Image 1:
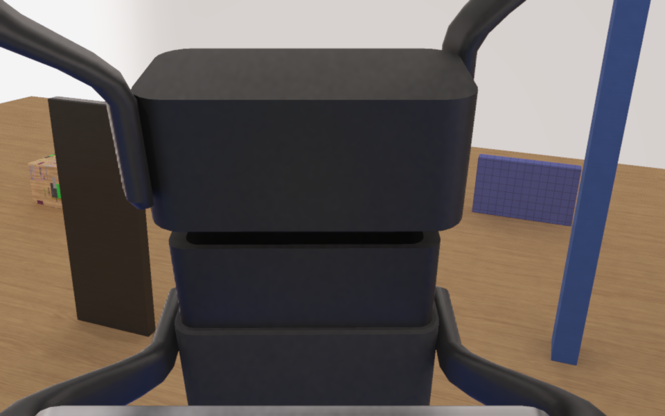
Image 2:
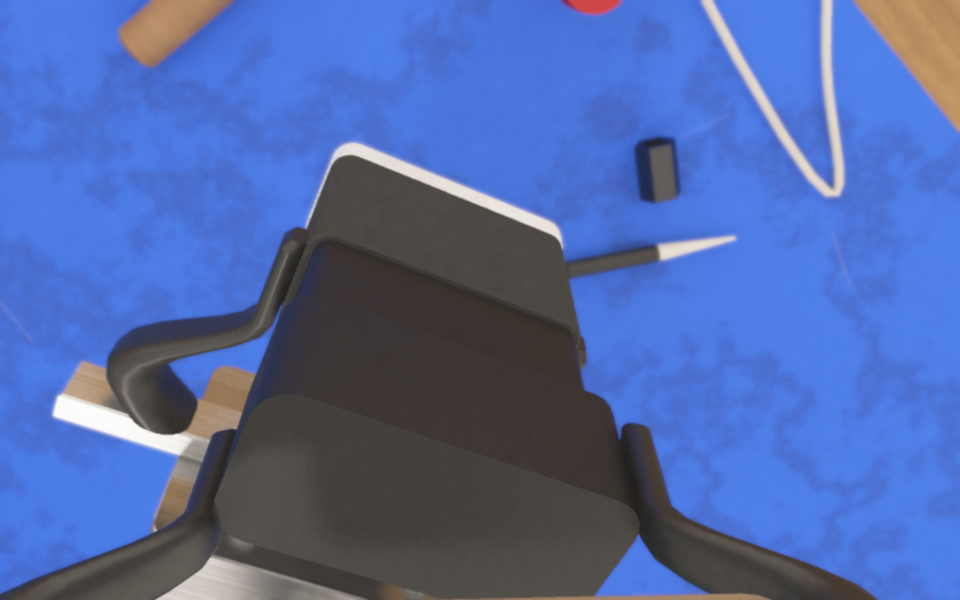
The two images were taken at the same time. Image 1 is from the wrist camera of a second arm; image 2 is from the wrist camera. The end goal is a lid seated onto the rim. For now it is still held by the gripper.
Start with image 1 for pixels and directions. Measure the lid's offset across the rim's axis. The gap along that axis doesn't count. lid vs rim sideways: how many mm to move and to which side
0.6 mm, left
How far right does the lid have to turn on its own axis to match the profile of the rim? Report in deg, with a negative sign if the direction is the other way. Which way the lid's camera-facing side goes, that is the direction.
0
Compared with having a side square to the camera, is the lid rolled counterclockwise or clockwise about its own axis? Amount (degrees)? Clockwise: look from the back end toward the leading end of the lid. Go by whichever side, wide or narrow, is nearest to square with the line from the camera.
2 degrees clockwise
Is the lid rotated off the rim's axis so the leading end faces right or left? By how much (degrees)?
0 degrees
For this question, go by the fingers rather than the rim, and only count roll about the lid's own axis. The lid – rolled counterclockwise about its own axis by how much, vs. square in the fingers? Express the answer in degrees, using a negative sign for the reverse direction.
-25
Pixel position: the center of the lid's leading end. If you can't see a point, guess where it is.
(308, 194)
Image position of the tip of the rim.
(306, 217)
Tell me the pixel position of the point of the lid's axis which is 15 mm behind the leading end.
(307, 119)
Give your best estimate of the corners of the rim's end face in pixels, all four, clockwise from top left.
(187, 191), (427, 190), (443, 248), (164, 248)
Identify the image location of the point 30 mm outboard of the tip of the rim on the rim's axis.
(302, 63)
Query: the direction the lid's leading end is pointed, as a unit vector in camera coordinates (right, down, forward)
[0.00, 0.86, 0.51]
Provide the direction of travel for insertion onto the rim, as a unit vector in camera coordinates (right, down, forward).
[0.00, 0.86, 0.51]
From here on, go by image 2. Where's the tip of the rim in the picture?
(428, 394)
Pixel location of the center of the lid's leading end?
(433, 411)
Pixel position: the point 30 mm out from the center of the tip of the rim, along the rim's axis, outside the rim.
(422, 531)
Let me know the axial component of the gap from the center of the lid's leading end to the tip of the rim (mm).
4.7
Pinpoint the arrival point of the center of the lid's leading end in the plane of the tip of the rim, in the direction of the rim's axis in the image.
(433, 392)
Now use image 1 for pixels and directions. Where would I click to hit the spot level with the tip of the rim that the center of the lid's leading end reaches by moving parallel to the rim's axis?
(309, 215)
